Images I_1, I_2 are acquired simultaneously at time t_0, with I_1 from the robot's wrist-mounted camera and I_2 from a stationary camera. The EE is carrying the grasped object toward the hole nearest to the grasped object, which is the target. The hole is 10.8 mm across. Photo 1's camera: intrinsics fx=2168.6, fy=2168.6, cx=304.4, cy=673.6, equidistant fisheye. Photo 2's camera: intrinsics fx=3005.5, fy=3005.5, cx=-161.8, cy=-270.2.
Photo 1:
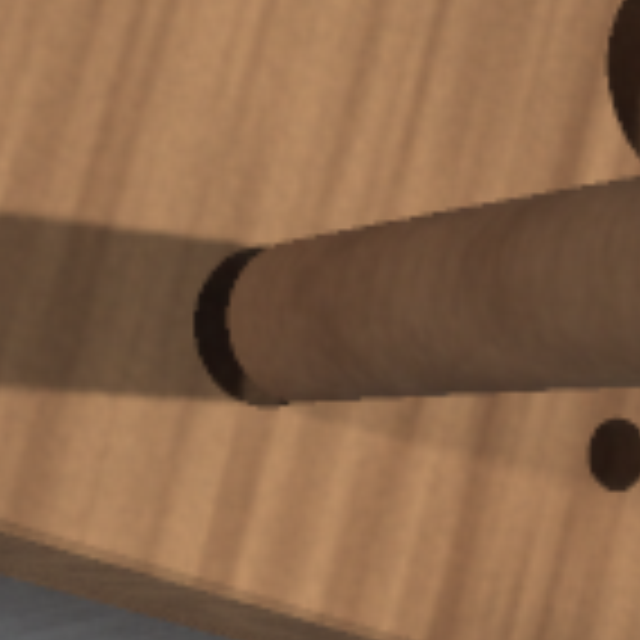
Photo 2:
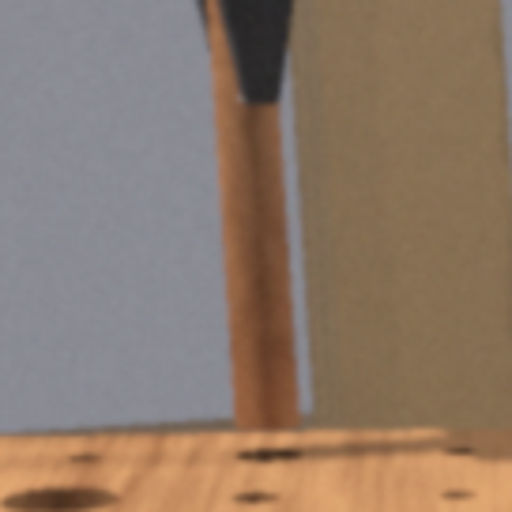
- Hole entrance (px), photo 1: (267,326)
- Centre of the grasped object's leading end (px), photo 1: (301,321)
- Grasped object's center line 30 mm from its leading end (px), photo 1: (570,289)
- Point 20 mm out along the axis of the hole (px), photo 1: (423,308)
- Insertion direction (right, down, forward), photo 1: [-0.47, -0.09, 0.88]
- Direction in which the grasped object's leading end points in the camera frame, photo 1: [-0.47, -0.08, 0.88]
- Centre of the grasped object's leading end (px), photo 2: (267,424)
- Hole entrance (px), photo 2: (269,454)
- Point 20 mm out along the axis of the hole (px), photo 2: (261,330)
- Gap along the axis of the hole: 4.8 mm
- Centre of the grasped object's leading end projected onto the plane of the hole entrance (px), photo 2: (269,455)
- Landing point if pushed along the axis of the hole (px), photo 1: (267,325)

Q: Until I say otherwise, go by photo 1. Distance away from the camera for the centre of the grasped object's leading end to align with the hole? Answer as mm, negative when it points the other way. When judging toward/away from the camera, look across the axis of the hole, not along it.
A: 0.0

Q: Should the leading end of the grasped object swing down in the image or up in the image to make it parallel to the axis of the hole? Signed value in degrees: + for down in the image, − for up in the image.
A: 0
